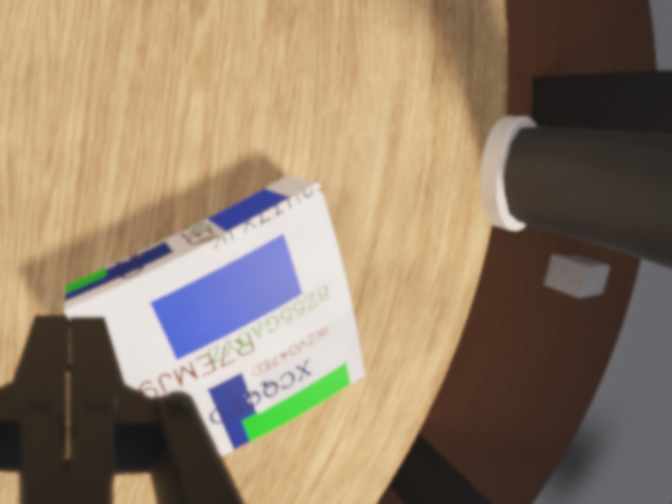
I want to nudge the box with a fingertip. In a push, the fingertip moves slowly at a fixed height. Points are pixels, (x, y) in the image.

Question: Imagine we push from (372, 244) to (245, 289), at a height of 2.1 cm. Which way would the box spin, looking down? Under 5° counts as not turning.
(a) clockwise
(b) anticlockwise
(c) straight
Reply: b
